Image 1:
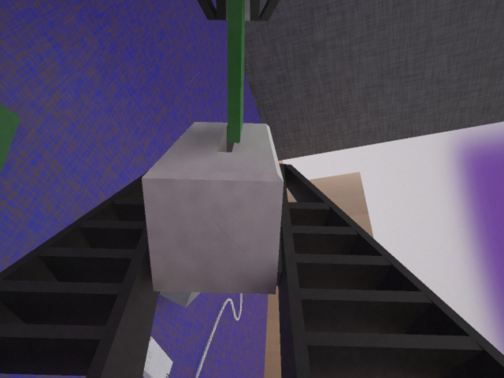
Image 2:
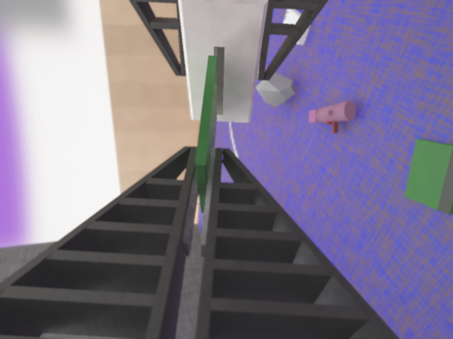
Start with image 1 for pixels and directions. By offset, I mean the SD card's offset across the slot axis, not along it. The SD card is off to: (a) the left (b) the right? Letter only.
b

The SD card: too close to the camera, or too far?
Too far
